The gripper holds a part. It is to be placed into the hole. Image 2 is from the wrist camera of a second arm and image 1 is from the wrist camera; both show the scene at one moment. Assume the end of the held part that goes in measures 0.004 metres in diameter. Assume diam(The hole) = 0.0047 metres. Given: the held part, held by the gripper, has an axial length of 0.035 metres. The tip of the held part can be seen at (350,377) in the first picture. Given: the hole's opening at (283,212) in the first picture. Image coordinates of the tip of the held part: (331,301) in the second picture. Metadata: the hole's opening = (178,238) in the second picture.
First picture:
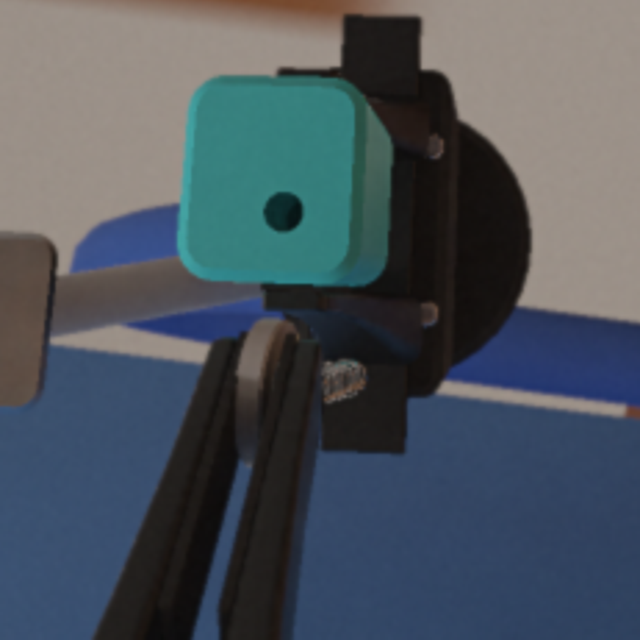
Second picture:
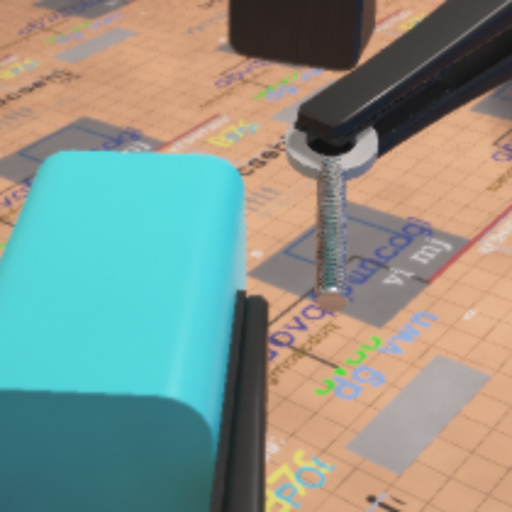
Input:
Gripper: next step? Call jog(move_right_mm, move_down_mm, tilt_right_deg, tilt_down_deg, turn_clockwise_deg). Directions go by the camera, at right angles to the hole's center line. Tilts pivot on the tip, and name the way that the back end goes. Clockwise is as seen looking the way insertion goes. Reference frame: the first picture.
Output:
jog(-8.1, -18.4, 8, 1, 0)
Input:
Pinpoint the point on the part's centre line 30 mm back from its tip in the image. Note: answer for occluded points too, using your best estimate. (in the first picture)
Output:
(266,393)
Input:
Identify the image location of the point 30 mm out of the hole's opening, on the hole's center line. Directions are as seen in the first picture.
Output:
(233,193)
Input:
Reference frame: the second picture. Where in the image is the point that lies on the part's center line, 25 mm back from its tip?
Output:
(331,163)
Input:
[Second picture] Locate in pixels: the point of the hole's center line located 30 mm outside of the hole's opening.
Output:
(205,111)
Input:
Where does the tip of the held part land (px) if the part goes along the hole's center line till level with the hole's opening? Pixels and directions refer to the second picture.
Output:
(331,304)
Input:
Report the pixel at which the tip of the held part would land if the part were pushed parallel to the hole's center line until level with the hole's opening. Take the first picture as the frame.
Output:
(350,377)
